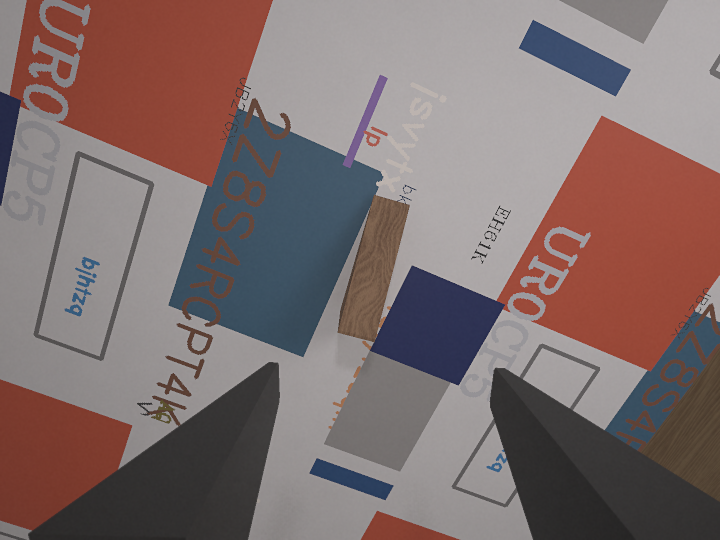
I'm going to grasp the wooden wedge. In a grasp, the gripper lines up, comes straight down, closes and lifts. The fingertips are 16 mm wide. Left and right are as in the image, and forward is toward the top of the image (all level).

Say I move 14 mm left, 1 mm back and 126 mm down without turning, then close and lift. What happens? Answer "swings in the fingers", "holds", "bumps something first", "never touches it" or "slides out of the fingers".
holds
